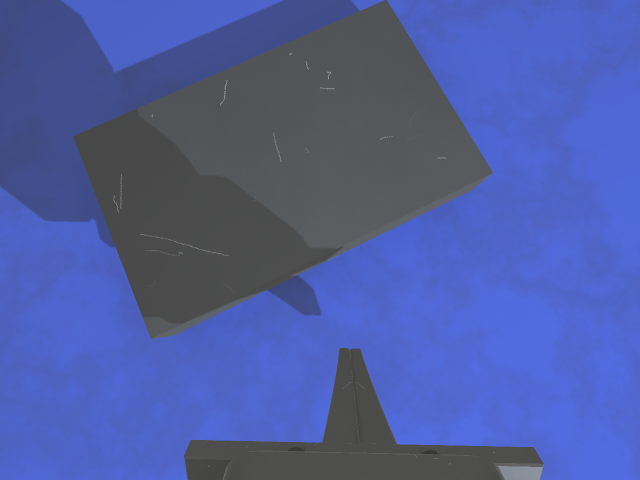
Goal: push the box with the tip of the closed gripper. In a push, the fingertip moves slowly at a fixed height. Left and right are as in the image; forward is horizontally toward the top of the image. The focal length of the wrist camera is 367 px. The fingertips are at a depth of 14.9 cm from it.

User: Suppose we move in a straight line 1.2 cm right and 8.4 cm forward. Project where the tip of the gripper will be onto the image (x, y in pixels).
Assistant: (373, 161)

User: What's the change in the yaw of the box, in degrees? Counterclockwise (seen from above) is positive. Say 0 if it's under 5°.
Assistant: 21

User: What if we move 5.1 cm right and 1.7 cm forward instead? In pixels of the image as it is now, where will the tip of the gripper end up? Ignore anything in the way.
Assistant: (471, 311)

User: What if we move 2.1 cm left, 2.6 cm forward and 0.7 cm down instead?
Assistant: (298, 292)

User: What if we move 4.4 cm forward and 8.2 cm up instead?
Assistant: (371, 181)
